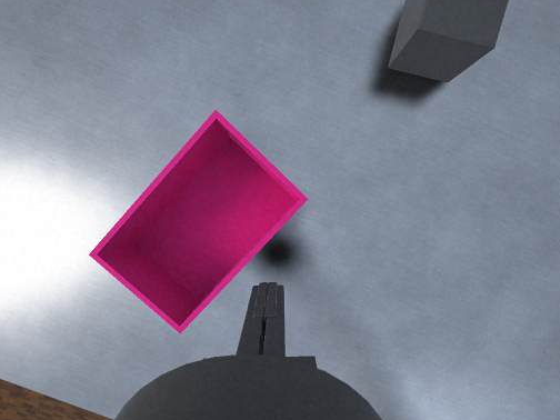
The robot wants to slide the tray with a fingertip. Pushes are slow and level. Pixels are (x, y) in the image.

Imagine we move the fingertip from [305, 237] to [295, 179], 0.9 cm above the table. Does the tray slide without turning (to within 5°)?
No.
